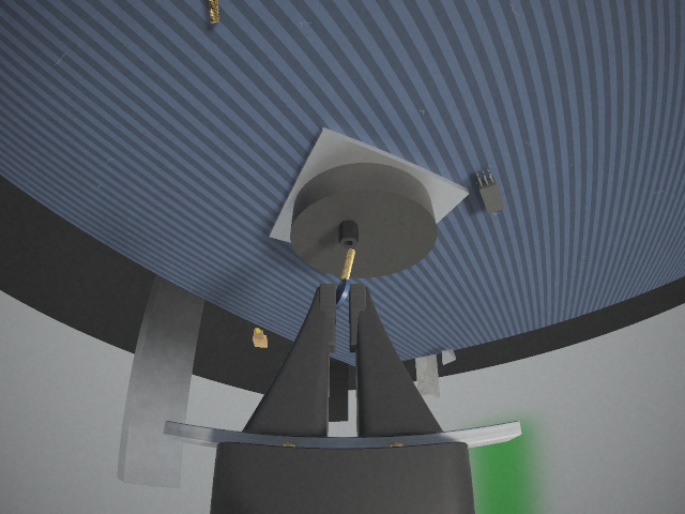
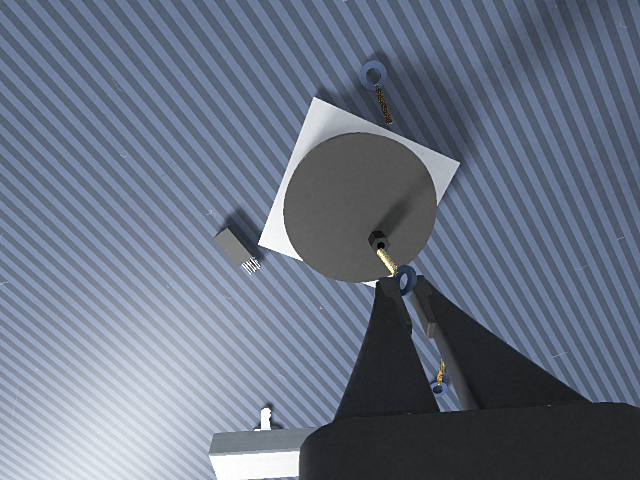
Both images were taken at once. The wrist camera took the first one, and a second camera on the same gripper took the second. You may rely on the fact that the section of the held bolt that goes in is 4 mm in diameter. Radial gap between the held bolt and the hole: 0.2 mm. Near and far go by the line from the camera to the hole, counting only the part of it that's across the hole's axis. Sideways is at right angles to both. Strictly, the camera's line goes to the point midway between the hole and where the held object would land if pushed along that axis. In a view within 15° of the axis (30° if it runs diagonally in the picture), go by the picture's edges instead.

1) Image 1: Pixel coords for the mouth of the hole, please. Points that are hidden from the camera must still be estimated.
(348, 243)
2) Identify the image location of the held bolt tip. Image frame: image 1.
(351, 251)
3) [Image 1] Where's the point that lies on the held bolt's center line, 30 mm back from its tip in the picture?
(339, 297)
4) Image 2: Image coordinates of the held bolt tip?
(380, 251)
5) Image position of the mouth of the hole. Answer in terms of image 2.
(380, 245)
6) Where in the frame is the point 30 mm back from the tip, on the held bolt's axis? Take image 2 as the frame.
(405, 284)
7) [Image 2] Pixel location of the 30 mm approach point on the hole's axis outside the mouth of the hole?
(393, 269)
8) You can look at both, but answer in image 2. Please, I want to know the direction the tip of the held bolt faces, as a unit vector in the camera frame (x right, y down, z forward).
[-0.23, -0.44, 0.87]
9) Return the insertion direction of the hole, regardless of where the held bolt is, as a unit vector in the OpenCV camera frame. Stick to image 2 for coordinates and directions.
[-0.03, -0.32, 0.95]
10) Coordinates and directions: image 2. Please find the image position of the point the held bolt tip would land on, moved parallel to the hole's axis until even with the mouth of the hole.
(378, 247)
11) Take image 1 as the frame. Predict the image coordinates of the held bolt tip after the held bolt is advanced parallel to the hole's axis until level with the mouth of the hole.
(351, 242)
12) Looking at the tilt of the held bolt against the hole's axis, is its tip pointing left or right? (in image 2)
Left
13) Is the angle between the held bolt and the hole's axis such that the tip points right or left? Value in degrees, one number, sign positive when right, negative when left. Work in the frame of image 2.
-6
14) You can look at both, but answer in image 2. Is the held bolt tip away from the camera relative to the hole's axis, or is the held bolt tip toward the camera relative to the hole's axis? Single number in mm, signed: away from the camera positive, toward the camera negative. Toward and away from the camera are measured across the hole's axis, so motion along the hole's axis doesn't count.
0.2
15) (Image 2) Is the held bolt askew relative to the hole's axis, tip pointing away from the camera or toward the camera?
Toward
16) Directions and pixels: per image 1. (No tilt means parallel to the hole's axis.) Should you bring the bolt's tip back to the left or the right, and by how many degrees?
The left, 11°
